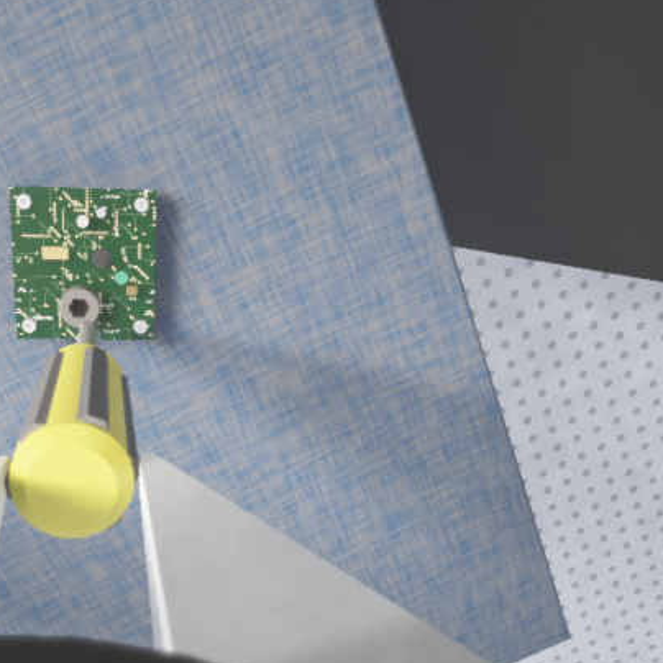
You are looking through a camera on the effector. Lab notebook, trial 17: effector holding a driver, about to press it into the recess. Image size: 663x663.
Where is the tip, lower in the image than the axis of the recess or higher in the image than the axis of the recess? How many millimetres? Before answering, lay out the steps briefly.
Tip at (89, 329), recess at (79, 308)
Gap along the axis ≈ 10.8 mm
Pushed straight in, it lands at (89, 323)
Its miss has a component of 15.6 px down in the image
Scale that way ≈ 2.55 px/mm
Offset = 15.6 / 2.55 = 6.1 mm
Final answer: Lower, 6.1 mm
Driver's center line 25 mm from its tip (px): (87, 342)
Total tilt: 1°
